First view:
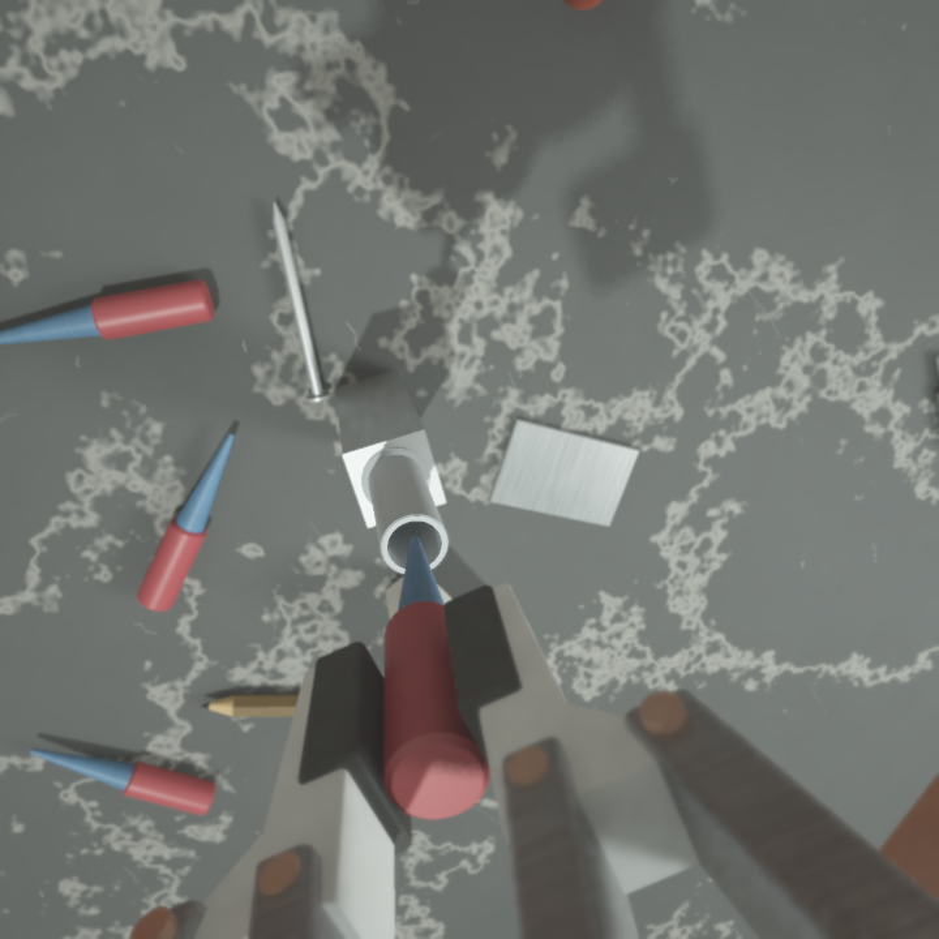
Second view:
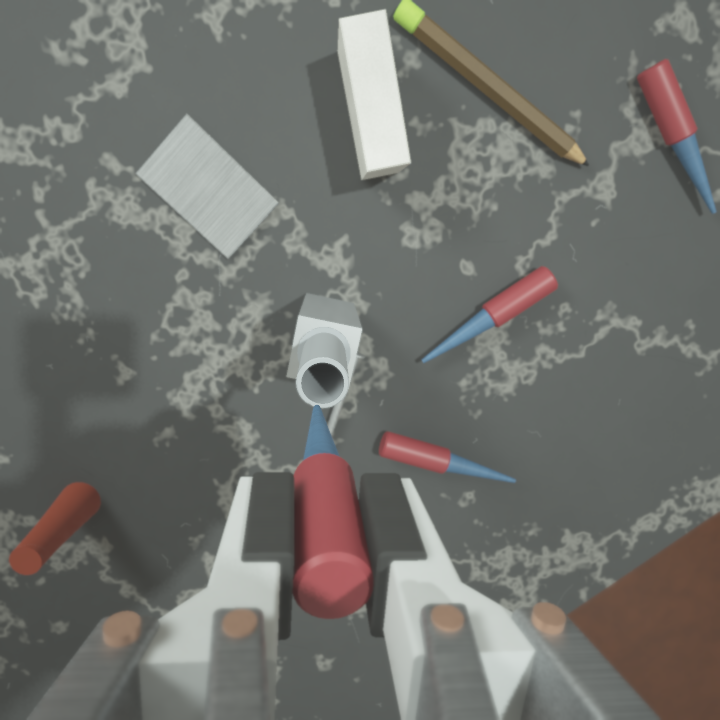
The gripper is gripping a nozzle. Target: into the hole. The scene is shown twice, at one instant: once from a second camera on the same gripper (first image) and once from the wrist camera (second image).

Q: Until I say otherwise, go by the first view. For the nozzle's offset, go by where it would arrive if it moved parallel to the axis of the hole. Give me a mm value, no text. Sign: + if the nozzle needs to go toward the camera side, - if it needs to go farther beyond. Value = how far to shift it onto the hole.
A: -5.7

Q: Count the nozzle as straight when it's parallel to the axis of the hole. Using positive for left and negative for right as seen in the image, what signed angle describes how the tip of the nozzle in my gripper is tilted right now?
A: -4°

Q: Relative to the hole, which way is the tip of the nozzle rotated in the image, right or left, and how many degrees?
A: Right, 4 degrees

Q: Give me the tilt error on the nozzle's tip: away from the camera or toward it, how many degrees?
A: Away from the camera, 4°

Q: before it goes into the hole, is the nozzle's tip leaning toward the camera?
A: no
